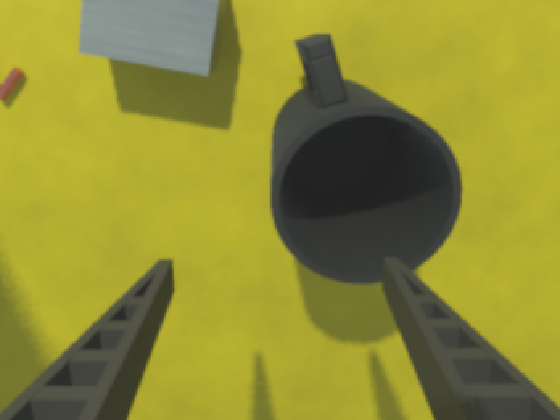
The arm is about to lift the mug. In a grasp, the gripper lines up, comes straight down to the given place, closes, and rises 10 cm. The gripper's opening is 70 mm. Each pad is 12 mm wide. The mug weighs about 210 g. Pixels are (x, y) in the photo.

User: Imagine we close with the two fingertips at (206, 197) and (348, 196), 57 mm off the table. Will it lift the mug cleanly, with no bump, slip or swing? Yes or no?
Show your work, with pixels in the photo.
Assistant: Way in: clear.
The fingers overlap it by 35 mm from their tips.
Width at the pads: 9 mm
Once gripped, the pads press on it head-on.
Weight: about 210 g
Center of mass: (340, 148), 37 mm horizontally from the middle of where it's gripped
The pads can hold that.
Answer: Yes
